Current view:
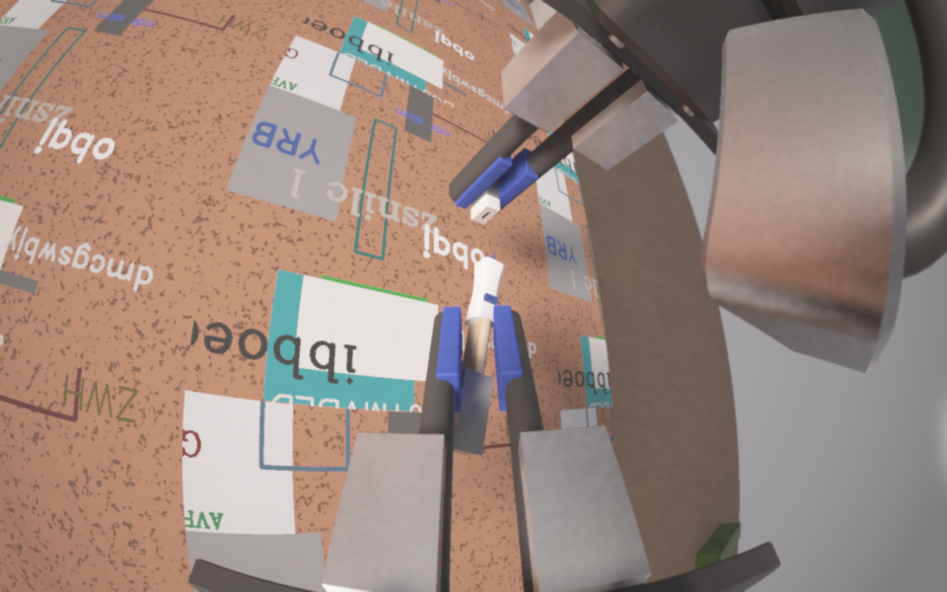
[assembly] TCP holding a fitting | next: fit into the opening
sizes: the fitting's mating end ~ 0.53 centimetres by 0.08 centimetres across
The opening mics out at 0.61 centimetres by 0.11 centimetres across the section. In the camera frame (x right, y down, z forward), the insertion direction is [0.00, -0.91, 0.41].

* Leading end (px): (491, 255)
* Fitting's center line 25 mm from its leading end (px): (481, 316)
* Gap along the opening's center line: 21 mm
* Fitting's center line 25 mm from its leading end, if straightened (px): (492, 320)
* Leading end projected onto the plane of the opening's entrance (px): (489, 211)
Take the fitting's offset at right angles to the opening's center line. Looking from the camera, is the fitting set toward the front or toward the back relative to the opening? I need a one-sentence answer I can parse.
It is set toward the front.
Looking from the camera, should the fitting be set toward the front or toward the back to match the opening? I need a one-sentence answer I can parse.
It should be set toward the back.
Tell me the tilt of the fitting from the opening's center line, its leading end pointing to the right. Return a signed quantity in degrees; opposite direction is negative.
9
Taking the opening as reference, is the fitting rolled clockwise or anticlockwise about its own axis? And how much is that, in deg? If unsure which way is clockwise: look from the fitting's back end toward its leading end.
Unclear from this view: somewhere between 20° clockwise and 10° anticlockwise. A closer look or another angle would help.
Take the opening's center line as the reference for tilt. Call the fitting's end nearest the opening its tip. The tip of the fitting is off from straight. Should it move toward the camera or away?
toward
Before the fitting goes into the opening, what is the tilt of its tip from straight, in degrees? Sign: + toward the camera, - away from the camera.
-6°
